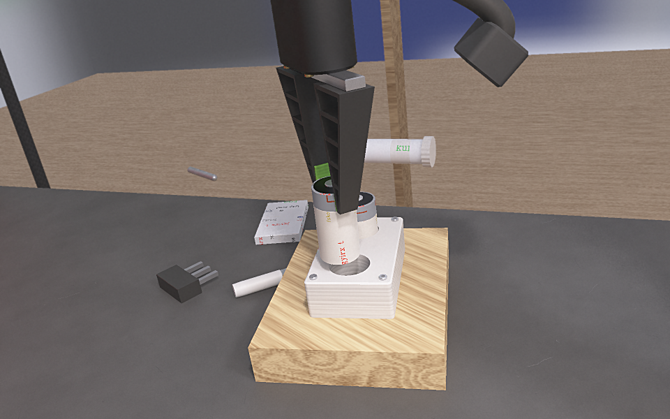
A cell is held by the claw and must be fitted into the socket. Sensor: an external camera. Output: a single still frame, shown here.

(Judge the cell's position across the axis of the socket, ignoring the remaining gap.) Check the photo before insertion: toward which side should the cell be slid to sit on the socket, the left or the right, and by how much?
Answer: The right, 5.1 mm
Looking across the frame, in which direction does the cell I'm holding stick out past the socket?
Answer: To the left.
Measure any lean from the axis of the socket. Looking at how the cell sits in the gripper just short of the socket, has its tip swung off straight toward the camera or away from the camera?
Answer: Its tip has swung 3° away from the camera.
